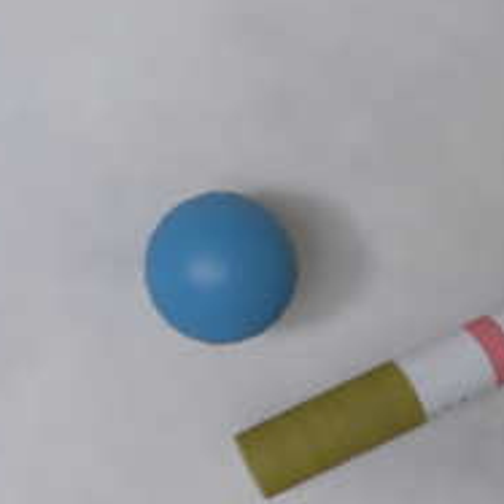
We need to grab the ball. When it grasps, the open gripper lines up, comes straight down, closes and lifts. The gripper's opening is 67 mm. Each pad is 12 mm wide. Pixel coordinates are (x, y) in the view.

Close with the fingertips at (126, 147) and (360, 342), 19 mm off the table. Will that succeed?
Yes.
